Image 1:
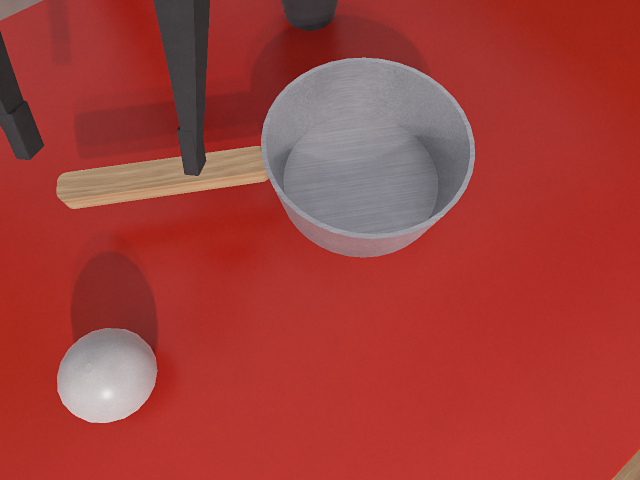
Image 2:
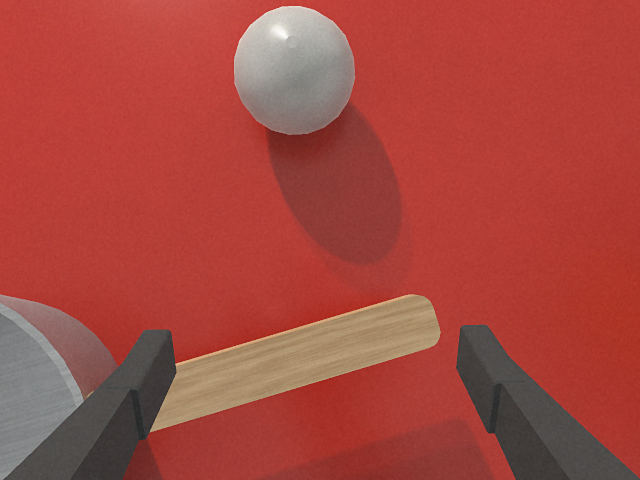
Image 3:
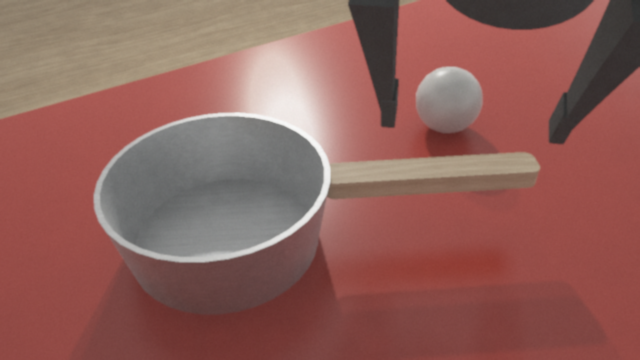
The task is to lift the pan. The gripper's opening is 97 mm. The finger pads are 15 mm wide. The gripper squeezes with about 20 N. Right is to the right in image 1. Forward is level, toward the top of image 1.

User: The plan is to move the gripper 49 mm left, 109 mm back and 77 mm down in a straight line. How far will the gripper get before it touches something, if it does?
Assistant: About 113 mm
